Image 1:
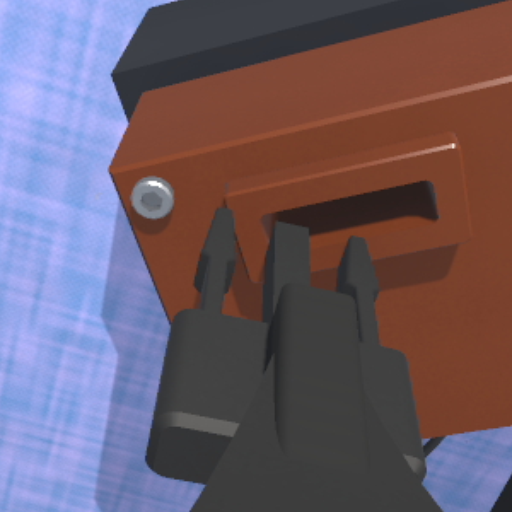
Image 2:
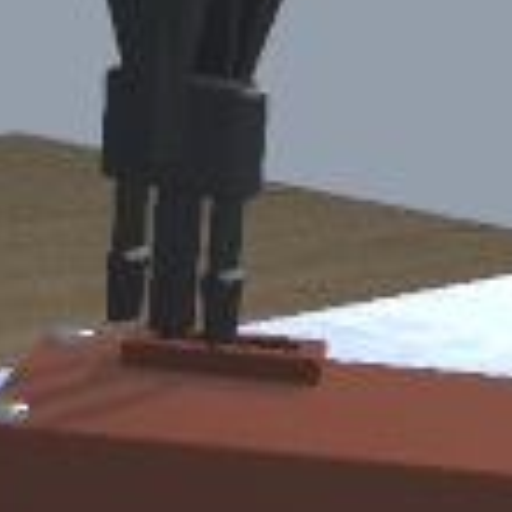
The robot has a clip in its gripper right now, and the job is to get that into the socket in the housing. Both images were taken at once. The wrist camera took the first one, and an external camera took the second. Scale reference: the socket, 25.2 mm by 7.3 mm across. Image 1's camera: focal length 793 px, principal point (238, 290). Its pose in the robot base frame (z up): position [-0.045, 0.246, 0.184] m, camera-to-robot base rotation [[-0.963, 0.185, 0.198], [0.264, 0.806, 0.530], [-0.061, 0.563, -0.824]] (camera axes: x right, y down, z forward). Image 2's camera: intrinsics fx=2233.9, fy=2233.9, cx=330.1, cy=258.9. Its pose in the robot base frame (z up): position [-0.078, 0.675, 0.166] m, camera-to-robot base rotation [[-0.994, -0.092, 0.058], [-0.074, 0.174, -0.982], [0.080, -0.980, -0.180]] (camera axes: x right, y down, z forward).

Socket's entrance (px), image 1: (348, 219)
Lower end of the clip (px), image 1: (286, 241)
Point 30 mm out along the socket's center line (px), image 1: (362, 347)
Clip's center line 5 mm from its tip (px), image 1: (286, 261)
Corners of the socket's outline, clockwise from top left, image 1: (258, 215), (432, 178), (439, 223), (270, 256)
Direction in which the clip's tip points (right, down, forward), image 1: [0.05, -0.59, 0.80]
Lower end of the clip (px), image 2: (170, 330)
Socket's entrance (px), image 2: (226, 340)
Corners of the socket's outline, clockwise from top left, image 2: (156, 328), (301, 342), (297, 351), (150, 337)
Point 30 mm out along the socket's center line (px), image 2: (239, 166)
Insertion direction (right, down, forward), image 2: [-0.08, 0.98, 0.18]
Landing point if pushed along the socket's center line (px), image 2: (170, 336)
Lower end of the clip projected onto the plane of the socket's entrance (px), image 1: (286, 238)
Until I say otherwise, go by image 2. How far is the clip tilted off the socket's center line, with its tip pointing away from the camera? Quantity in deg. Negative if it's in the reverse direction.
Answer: 2
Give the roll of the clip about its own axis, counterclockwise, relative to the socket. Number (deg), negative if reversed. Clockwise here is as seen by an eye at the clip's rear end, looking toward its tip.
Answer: -28
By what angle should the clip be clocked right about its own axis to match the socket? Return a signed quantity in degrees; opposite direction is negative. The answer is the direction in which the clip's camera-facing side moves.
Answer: 28
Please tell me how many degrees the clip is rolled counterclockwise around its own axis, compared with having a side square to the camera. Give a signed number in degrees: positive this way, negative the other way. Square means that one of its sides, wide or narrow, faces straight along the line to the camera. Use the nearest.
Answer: -35
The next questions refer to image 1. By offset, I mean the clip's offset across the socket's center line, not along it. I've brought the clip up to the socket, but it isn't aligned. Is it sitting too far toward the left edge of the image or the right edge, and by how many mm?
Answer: The left edge, 9 mm
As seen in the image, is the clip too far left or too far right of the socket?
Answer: Too far left
